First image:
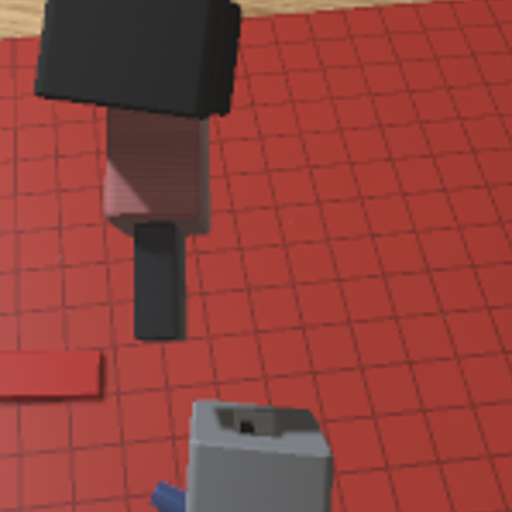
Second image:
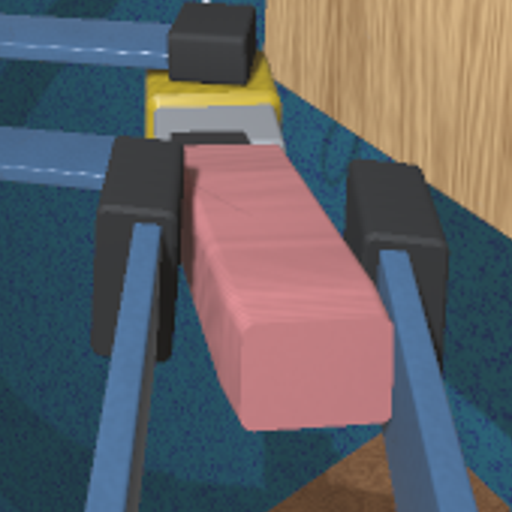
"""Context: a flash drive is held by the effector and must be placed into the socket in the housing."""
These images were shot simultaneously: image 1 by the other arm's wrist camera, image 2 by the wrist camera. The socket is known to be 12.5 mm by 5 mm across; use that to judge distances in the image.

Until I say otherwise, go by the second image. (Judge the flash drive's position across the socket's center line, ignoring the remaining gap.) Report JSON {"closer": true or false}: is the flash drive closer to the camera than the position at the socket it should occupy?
{"closer": true}
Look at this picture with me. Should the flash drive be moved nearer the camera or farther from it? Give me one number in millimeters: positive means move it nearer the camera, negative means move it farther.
-11.1 mm
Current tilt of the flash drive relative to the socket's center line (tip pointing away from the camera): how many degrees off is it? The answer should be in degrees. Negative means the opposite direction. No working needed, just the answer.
4
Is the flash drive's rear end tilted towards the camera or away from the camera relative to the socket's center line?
Towards
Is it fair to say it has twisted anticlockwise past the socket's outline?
No
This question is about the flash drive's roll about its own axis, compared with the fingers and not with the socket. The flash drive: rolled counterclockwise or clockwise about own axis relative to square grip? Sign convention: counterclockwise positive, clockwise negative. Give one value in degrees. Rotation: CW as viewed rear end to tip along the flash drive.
1
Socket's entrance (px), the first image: [256, 423]
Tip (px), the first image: [161, 341]
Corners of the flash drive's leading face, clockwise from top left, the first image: [133, 340], [176, 340], [187, 341], [148, 341]
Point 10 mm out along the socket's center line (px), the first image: [261, 327]
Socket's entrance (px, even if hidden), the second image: [221, 186]
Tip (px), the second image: [206, 145]
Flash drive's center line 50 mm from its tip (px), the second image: [307, 352]
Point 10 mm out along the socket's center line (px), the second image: [226, 222]
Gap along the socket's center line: 8.0 mm
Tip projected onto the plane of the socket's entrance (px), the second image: [203, 120]
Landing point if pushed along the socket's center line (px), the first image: [156, 418]
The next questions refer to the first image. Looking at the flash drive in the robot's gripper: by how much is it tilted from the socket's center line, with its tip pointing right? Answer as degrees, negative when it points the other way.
5
